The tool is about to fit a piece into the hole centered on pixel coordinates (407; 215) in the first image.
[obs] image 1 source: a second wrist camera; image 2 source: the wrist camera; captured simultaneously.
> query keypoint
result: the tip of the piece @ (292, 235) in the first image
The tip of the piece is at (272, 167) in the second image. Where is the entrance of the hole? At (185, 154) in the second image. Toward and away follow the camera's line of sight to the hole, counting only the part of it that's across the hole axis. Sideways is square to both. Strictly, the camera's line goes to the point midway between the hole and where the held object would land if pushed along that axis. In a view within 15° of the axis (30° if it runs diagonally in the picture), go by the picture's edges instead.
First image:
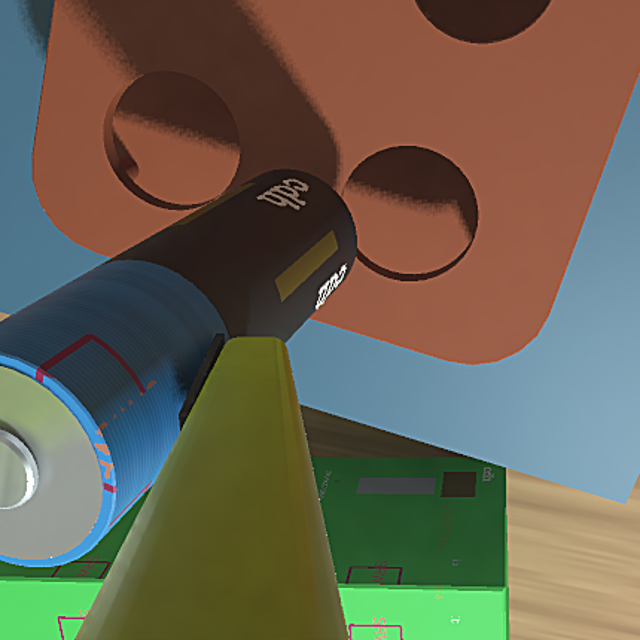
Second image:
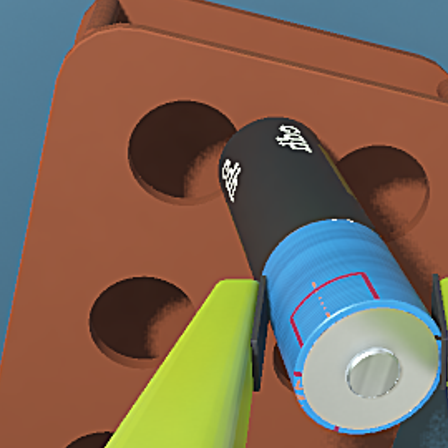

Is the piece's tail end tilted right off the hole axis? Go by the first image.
no
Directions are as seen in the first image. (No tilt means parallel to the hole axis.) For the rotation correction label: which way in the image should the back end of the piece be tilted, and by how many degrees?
Right, 7°
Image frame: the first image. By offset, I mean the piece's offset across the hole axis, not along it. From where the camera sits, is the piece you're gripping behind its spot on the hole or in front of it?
Behind
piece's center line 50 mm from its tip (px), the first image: (123, 368)
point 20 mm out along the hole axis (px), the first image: (393, 252)
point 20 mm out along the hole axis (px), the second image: (182, 195)
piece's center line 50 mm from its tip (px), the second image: (335, 295)
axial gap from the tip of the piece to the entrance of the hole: 10.5 mm
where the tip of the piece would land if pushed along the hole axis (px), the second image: (269, 147)
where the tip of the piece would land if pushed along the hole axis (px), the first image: (306, 217)
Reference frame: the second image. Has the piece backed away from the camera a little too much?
No
